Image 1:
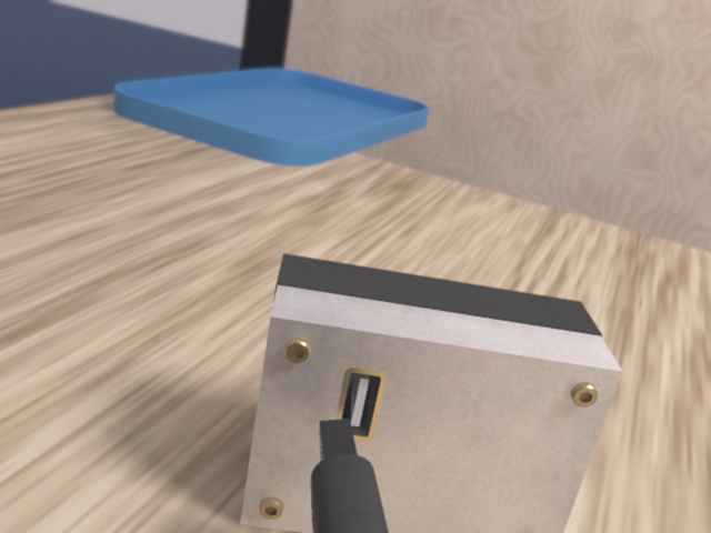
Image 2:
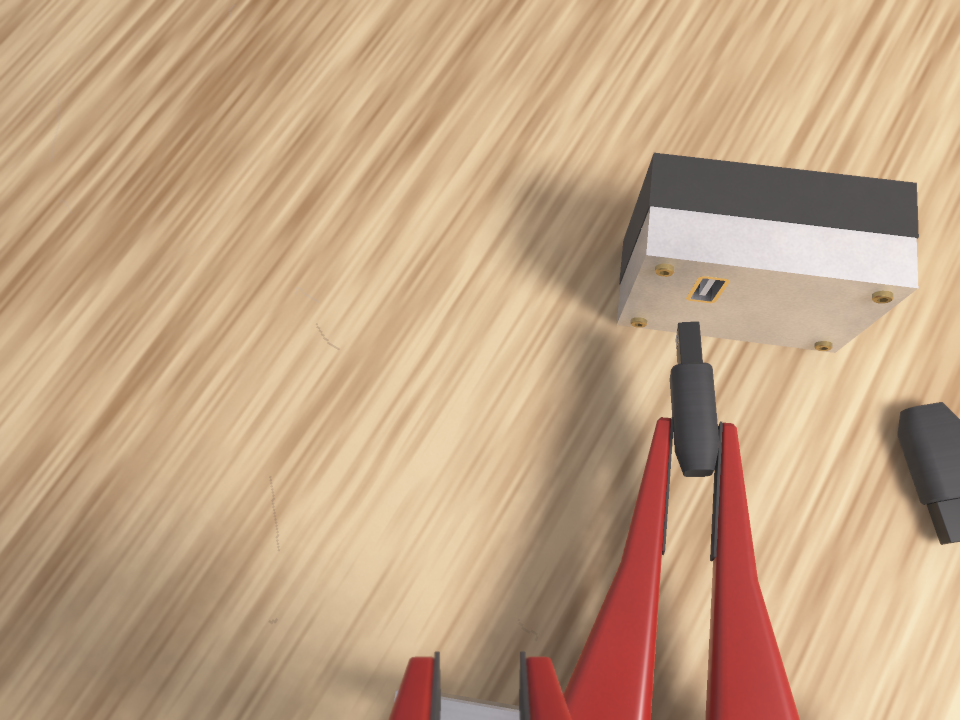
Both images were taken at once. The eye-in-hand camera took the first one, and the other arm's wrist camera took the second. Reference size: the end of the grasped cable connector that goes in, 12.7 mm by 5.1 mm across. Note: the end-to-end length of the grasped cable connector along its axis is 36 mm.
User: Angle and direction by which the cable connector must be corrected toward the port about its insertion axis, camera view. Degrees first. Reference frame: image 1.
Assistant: 10° clockwise
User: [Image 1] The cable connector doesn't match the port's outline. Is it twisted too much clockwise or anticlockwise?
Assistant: anticlockwise
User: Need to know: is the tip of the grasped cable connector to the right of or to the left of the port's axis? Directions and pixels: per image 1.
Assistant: left
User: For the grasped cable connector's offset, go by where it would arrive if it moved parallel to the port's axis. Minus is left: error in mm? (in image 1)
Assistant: -4.2 mm
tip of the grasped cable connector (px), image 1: (334, 449)
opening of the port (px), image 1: (359, 405)
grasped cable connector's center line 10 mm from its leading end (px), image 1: (341, 490)
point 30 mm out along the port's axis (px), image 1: (360, 524)
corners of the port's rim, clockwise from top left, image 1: (350, 371), (381, 376), (368, 437), (338, 433)
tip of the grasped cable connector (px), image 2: (687, 330)
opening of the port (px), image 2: (707, 290)
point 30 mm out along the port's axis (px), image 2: (700, 404)
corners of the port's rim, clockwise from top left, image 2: (702, 277), (725, 280), (711, 301), (689, 298)
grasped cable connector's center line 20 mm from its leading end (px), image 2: (693, 407)
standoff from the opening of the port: 10.5 mm
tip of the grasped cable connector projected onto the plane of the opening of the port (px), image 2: (689, 292)
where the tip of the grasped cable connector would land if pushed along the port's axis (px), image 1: (336, 413)
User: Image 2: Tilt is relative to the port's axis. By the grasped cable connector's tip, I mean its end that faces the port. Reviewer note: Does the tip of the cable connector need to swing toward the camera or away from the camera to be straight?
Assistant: The tip needs to swing 2° away from the camera.
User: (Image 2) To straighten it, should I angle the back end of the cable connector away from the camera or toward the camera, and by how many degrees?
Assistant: Toward the camera, 2 degrees
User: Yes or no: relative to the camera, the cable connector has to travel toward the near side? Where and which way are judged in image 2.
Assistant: Yes
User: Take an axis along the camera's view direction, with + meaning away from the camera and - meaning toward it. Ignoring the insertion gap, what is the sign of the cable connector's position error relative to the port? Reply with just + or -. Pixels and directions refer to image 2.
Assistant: +
